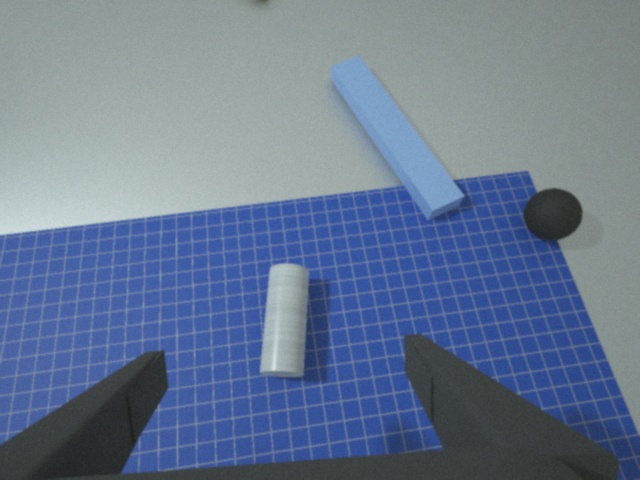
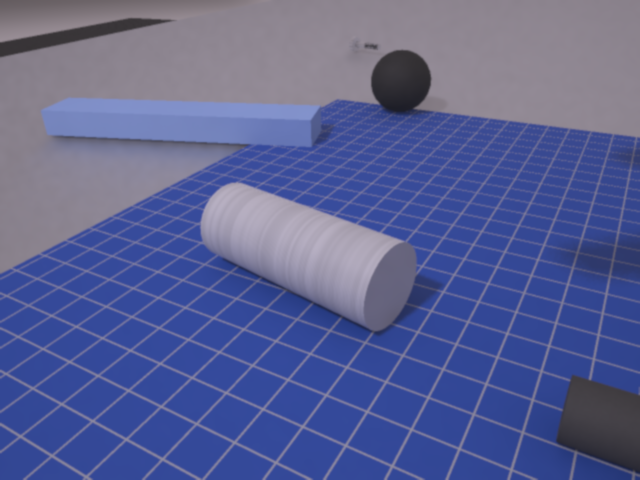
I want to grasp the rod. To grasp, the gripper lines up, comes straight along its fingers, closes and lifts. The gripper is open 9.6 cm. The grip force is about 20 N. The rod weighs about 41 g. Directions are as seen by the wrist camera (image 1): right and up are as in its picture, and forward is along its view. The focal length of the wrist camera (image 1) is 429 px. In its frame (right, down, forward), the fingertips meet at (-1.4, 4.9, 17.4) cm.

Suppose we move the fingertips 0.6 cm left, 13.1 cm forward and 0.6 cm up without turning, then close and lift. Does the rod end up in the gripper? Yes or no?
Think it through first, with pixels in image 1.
Open fingertips: (224, 304) and (359, 296)
Their height above the table: 1.2 cm
Way in: clear.
The fingers overlap it by 2.5 cm from their tips.
Width at the pads: 3.0 cm
Once gripped, the pads press on it about 10° from head-on.
Weight: about 41 g
Center of mass: (285, 319)
The pads can hold that.
Answer: Yes

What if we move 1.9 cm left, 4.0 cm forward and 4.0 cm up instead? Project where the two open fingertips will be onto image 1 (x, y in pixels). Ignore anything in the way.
(157, 263) and (351, 252)

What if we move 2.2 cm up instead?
(166, 314) and (404, 299)
